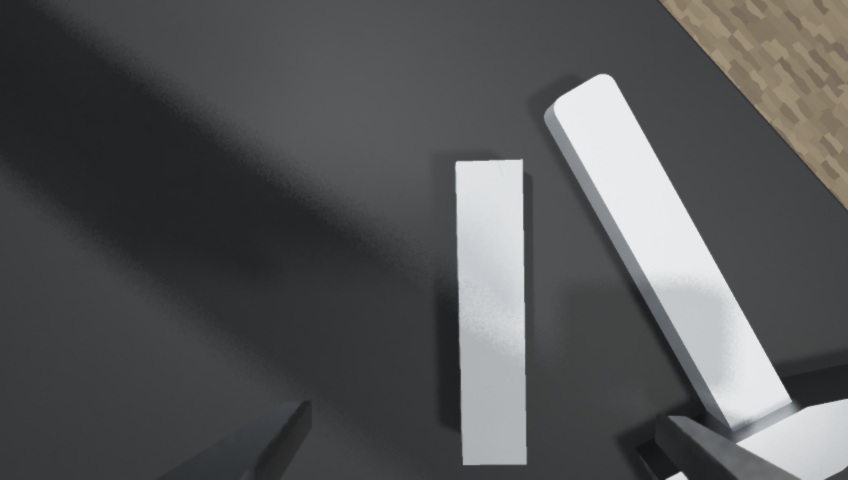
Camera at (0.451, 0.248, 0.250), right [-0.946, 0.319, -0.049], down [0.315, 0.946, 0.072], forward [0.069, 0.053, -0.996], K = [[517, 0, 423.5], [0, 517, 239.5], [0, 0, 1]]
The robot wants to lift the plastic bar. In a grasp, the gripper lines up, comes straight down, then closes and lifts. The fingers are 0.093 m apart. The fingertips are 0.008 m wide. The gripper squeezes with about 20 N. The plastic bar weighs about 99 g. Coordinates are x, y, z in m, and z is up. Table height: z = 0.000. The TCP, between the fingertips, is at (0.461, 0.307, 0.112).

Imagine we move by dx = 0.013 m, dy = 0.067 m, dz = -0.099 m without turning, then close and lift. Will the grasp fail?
Yes
